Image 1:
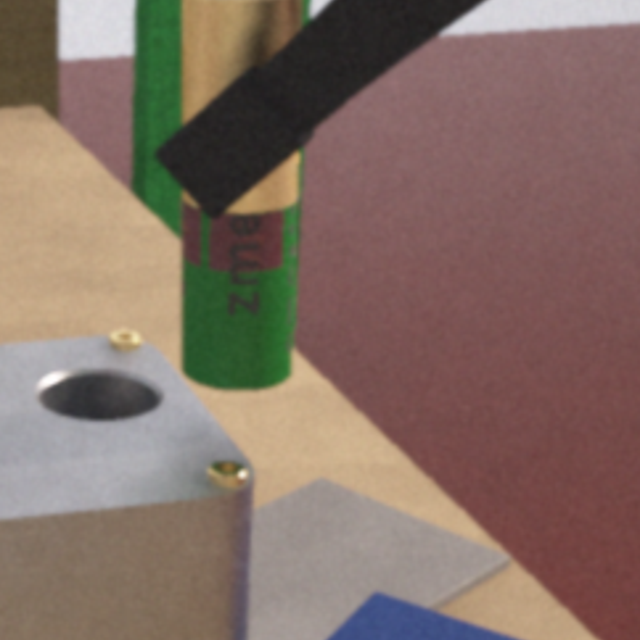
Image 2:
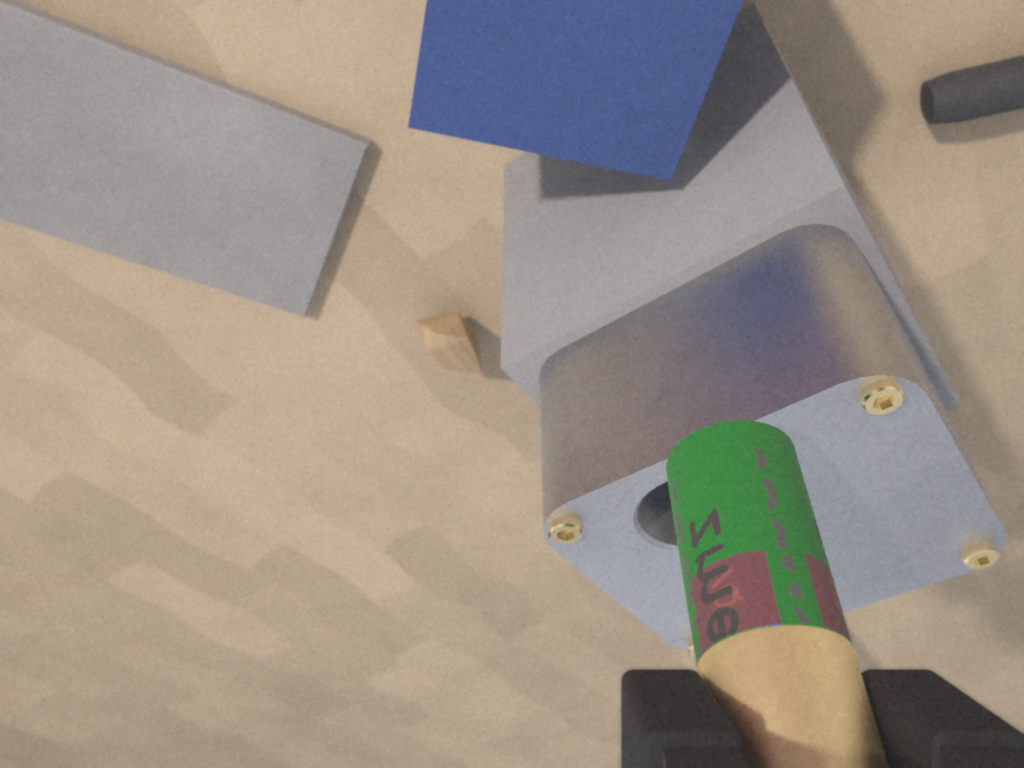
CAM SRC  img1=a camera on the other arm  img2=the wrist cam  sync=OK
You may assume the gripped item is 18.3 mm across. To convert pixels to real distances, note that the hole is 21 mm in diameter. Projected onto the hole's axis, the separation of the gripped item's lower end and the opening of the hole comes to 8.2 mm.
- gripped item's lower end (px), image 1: (236, 371)
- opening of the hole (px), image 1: (98, 393)
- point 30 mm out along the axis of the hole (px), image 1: (100, 232)
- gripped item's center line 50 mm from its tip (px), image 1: (241, 80)
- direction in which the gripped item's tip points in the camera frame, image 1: [0.05, 0.95, 0.30]
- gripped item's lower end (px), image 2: (729, 460)
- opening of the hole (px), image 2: (699, 515)
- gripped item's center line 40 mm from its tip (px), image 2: (791, 740)
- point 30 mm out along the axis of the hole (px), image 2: (731, 682)
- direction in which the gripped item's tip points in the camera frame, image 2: [0.00, -0.72, 0.70]
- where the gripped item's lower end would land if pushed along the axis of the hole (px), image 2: (720, 418)
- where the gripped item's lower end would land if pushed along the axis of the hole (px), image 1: (234, 415)

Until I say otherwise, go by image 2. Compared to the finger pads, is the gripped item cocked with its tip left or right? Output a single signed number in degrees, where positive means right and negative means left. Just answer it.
-0.1

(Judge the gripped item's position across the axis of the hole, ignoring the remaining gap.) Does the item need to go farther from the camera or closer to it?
Farther from the camera, by 23.4 mm.

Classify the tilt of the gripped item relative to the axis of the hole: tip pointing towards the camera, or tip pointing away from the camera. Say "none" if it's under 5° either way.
none

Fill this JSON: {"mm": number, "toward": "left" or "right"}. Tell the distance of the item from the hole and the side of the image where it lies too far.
{"mm": 6.1, "toward": "right"}

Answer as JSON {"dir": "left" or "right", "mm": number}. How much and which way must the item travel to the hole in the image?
{"dir": "left", "mm": 6.1}

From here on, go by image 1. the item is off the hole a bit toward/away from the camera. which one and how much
toward, 6.8 mm

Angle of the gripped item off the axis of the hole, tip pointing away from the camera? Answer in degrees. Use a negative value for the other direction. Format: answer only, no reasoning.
-0.2
